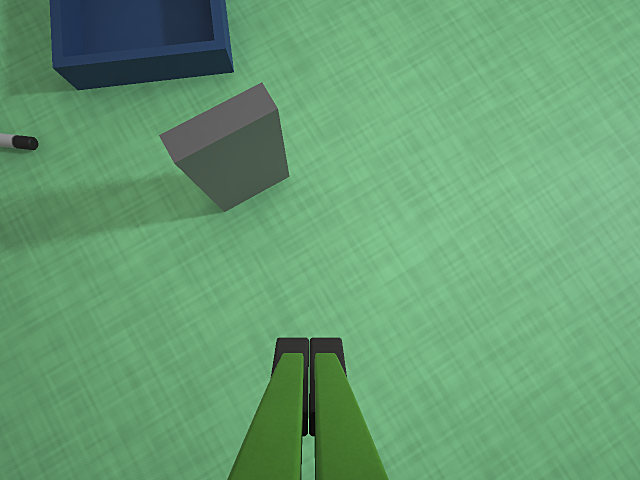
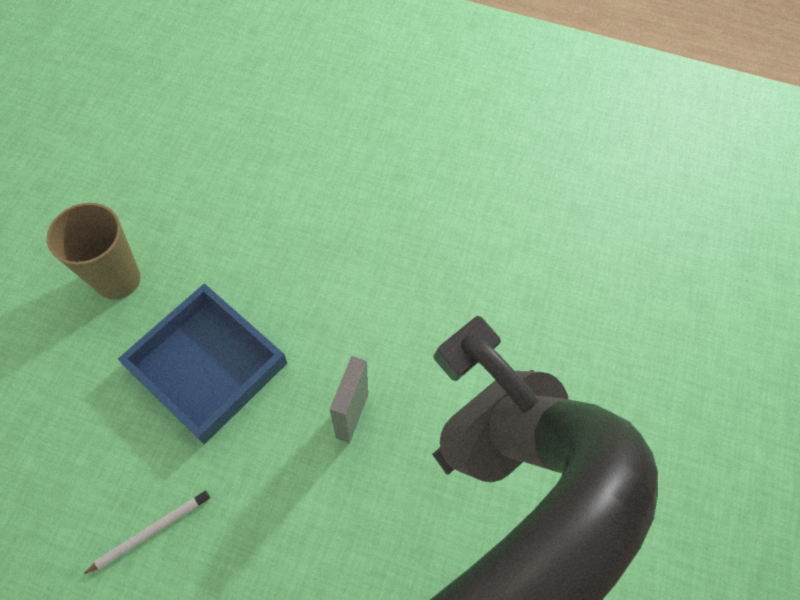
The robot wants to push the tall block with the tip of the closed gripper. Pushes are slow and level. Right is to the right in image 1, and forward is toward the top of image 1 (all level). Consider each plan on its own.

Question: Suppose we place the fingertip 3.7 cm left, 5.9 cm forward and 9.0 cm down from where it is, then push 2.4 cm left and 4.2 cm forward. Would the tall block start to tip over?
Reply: Yes

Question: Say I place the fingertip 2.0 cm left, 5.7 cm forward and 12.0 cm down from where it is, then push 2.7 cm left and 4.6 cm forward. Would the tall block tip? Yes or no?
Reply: Yes
